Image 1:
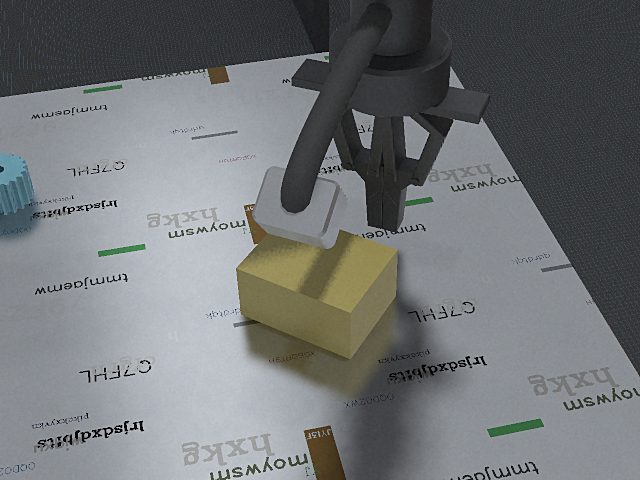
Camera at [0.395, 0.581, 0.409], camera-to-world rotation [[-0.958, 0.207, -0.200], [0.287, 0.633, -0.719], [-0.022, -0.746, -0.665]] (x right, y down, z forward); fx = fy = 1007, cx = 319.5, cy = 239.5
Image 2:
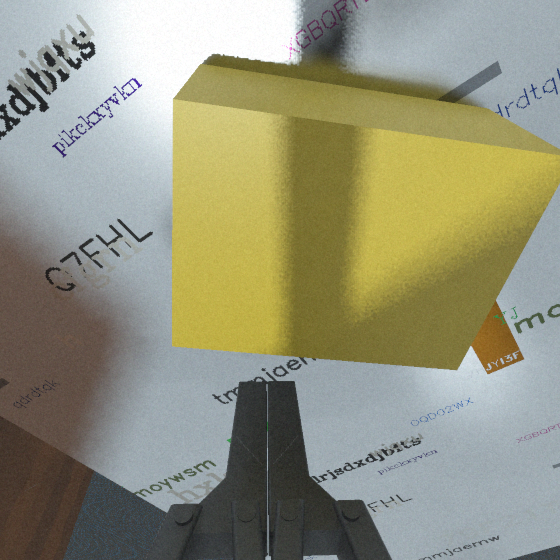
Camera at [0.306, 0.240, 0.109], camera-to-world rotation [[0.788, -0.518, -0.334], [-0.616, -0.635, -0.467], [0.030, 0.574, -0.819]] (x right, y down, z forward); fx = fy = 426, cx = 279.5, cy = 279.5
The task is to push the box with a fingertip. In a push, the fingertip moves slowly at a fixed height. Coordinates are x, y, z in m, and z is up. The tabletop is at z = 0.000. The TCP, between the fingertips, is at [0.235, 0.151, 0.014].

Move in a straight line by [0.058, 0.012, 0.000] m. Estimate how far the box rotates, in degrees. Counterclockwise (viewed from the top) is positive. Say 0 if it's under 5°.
22

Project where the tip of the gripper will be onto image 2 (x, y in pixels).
[403, 283]
